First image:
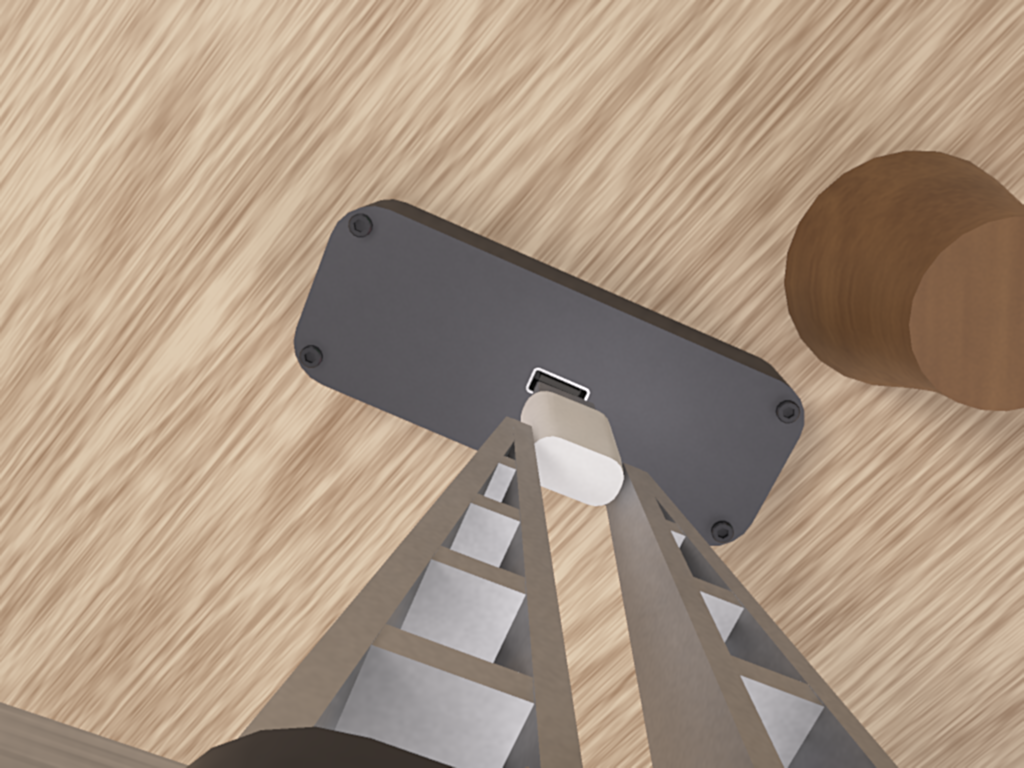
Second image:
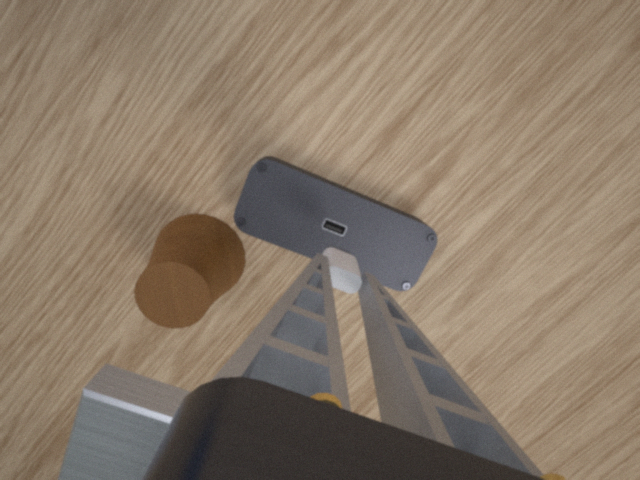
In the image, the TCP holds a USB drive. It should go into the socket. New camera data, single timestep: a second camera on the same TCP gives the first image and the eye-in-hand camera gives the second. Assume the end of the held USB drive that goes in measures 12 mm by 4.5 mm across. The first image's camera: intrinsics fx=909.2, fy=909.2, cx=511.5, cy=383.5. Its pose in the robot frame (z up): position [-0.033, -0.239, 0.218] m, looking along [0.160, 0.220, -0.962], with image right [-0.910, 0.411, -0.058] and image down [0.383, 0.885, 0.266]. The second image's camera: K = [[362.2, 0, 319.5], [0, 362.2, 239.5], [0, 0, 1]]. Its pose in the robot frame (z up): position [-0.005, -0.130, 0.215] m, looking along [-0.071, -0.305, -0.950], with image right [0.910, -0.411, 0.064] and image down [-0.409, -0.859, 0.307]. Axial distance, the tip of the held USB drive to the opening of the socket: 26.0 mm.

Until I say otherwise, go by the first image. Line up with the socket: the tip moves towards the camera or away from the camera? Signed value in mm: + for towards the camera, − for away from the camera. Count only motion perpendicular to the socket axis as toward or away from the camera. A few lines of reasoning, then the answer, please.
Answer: The first image: tip at [561, 402], socket at [557, 390]
The second image: tip at [337, 251], socket at [334, 227]
Let g be the gap along the axis, d the offset away from the first image's camera, and s the offset to the right in the first image
s ≈ 0.9 mm
In the first image it looks 2.3 mm out along the axis: 0.27 g + 0.96 d - 0.01 s = 2.3
In the second image it looks 11.7 mm out along the axis: 0.29 g - 0.89 d - 0.34 s = 11.7
Solving: g = 26.2 mm, d = -5.0 mm
Answer: -5.0
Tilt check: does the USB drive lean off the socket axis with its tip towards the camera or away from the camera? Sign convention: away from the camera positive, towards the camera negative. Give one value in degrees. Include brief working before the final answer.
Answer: If it were straight, the USB drive would be seen about 17° from end-on
It's seen about 18° from end-on
Its back end leans 18 - 17 = 1° away from the camera, so its tip points towards the camera
Answer: -1
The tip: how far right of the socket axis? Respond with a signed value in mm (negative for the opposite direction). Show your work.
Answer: Tip at [561, 402], socket at [557, 390]
Gap along the axis ≈ 26.0 mm
Pushed straight in, it lands at [562, 369]
Its miss has a component of 4.0 px right
Scale that way ≈ 4.48 px/mm
Offset = 4.0 / 4.48 = 0.9 mm
Answer: 0.9
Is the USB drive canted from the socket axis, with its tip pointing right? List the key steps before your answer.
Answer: Tip at [561, 402]
30 mm back along its center line: [571, 458]
If it were straight, that would be at [560, 454]
The difference has a component of 11.2 px right
At about 6.12 px/mm, that's 11.2 / 6.12 = 1.8 mm
Its back end leans asin(1.8 / 30) = 3° that way, so its tip points left
Answer: no
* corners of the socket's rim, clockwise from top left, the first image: [536, 368], [588, 391], [578, 411], [527, 389]
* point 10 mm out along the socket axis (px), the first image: [557, 403]
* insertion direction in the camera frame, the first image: [0.06, -0.27, 0.96]
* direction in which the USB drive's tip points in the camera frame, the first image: [0.00, -0.29, 0.96]
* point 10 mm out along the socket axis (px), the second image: [336, 232]
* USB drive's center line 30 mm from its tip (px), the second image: [341, 274]
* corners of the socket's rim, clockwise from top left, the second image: [325, 218], [346, 227], [342, 235], [322, 227]
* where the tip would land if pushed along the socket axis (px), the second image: [332, 235]
